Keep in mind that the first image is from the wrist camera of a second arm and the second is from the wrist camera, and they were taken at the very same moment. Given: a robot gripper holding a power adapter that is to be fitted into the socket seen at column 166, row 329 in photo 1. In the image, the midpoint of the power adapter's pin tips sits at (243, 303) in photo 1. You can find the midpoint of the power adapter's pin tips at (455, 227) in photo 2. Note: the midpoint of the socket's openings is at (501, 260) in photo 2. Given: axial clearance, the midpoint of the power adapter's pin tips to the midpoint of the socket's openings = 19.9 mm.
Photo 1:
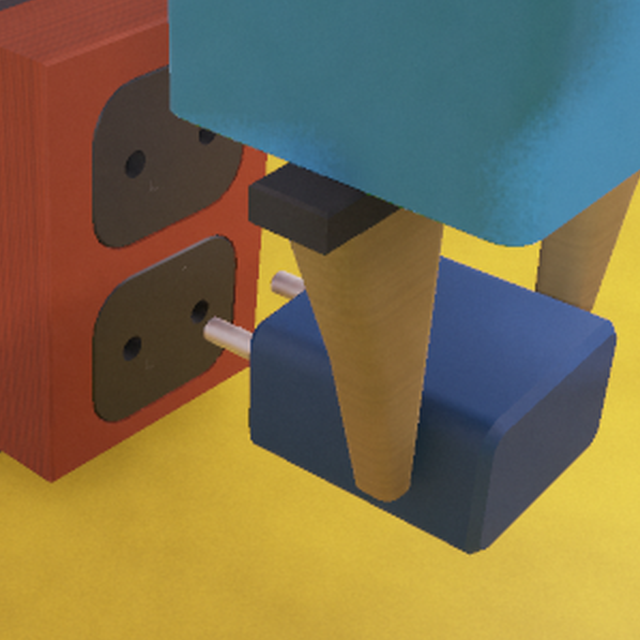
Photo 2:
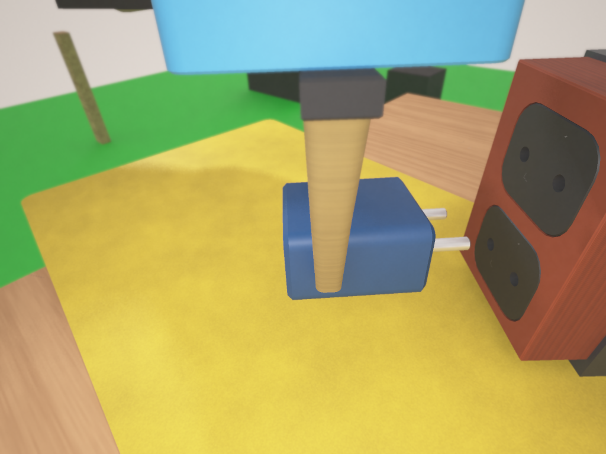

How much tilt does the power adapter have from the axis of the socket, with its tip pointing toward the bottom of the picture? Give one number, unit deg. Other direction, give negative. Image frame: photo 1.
2
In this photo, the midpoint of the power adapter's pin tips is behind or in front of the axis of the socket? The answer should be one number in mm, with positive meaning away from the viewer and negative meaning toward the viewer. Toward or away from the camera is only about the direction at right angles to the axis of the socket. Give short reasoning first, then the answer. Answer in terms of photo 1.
Photo 1: tip at (243, 303), socket at (166, 329)
Photo 2: tip at (455, 227), socket at (501, 260)
Let g be the gap along the axis, d the offset away from photo 1's camera, and s the offset downward in photo 1
s ≈ -10.7 mm
In photo 1 it looks 10.0 mm out along the axis: 0.82 g + 0.57 d + 0.01 s = 10.0
In photo 2 it looks -12.1 mm across the axis (down is positive): 0.99 d + 0.13 s = -12.1
Solving: g = 19.8 mm, d = -10.8 mm
=> -10.8
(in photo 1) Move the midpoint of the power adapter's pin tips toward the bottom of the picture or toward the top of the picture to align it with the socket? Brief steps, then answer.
Tip at (243, 303), socket at (166, 329)
Gap along the axis ≈ 19.9 mm
Pushed straight in, it lands at (163, 264)
Its miss has a component of 56.6 px toward the top of the picture
Scale that way ≈ 5.27 px/mm
Offset = 56.6 / 5.27 = 10.7 mm
=> down
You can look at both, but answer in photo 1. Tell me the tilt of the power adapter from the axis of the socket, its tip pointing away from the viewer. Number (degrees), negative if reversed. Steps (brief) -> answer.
If it were straight, the power adapter would be seen about 57° from end-on
It's seen about 60° from end-on
Its back end leans 60 - 57 = 3° away from the viewer, so its tip points toward the viewer
=> -3
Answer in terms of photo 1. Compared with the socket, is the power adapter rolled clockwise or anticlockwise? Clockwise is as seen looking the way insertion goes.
anticlockwise
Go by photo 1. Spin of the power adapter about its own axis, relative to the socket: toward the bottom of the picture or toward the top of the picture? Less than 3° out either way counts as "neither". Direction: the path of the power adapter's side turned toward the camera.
down
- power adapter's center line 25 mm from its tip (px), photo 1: (360, 355)
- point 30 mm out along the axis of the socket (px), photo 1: (286, 393)
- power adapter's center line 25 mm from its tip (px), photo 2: (385, 231)
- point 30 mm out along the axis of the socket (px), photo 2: (420, 263)
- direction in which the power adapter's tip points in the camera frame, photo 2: [1.00, -0.06, 0.02]
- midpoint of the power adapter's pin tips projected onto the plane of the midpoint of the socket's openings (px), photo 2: (512, 225)
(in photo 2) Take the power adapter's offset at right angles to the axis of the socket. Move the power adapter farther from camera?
Yes
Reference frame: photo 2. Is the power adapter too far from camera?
No
